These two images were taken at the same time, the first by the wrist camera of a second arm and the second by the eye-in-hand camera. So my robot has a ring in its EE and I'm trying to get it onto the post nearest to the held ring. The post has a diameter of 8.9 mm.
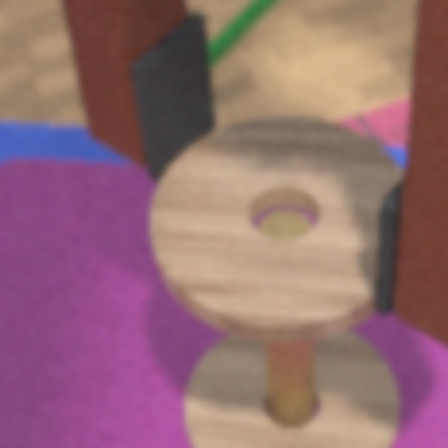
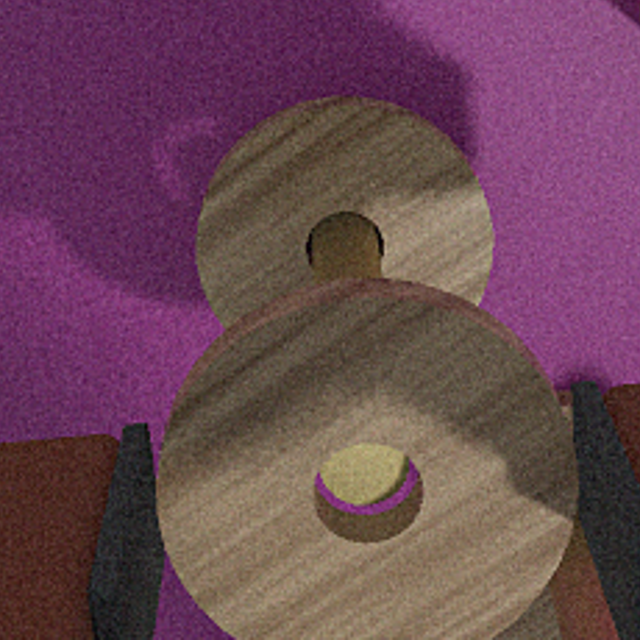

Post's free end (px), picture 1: (285, 232)
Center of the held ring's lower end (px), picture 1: (285, 232)
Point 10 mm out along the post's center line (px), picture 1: (283, 190)
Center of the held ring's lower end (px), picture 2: (365, 466)
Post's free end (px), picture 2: (364, 464)
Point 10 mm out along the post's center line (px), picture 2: (370, 526)
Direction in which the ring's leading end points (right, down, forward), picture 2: [-0.03, -0.21, 0.98]
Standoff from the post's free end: 0.2 mm
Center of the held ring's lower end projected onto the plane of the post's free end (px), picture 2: (365, 465)
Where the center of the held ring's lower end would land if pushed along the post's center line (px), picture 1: (285, 233)
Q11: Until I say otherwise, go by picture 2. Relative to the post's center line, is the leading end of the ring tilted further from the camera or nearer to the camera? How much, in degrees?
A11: 0°
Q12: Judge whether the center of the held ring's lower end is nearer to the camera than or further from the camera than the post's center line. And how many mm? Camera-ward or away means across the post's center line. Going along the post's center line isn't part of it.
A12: 0.1 mm further
